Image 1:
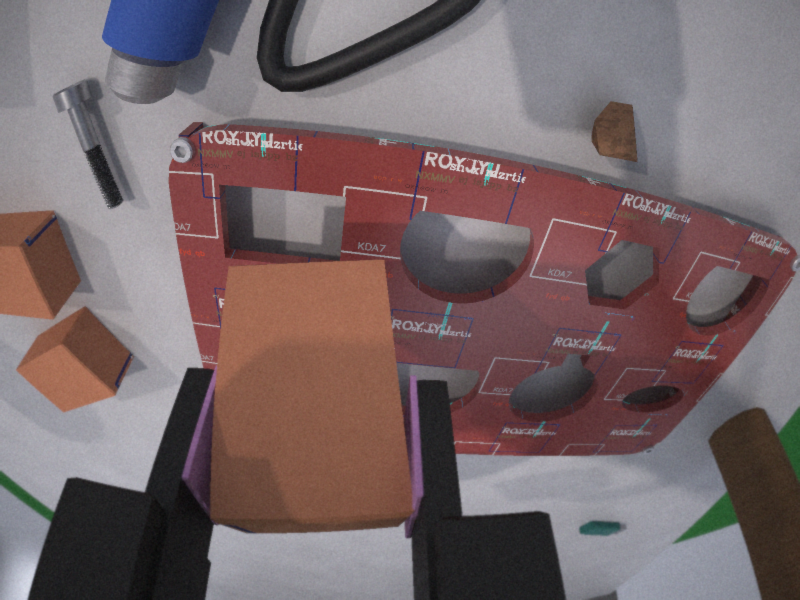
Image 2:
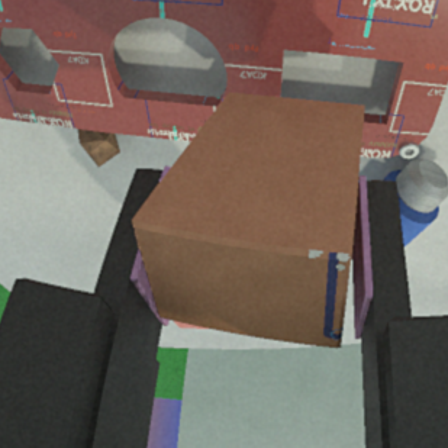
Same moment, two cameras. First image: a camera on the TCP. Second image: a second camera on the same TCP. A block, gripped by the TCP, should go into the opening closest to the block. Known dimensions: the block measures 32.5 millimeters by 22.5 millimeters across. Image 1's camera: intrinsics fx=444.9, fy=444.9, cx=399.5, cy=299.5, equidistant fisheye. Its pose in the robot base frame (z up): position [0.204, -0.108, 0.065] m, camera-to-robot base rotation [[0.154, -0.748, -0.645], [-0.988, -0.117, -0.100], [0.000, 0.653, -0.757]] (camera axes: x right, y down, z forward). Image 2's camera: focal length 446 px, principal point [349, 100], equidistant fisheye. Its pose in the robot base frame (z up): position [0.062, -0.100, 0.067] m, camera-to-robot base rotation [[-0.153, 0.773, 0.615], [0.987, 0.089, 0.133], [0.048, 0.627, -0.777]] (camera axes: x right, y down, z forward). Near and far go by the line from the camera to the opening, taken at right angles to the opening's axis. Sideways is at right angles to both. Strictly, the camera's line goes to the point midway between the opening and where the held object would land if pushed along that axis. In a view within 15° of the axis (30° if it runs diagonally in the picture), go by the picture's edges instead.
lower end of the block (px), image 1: [309, 291]
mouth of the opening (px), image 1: [280, 228]
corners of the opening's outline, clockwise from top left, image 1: [219, 184], [346, 196], [339, 270], [225, 257]
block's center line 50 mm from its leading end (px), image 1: [316, 521]
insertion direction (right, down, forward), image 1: [0.00, -0.65, 0.76]
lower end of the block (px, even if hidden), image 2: [295, 139]
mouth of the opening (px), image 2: [338, 89]
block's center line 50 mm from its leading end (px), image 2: [241, 290]
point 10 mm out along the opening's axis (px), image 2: [339, 112]
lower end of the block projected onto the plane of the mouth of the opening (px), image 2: [298, 83]
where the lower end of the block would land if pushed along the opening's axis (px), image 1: [323, 236]
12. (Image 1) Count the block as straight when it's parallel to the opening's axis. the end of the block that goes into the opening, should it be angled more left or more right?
right
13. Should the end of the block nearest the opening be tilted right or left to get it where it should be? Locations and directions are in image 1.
right
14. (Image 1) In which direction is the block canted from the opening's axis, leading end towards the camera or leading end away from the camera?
towards
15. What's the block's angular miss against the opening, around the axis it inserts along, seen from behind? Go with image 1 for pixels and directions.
5 degrees counterclockwise
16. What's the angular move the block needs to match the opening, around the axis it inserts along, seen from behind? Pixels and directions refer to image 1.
5 degrees clockwise
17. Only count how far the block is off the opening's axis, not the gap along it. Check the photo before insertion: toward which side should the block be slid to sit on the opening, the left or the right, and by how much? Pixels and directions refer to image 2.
The right, 12 mm
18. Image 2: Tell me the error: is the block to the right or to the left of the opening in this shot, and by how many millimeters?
To the left, 12 millimeters
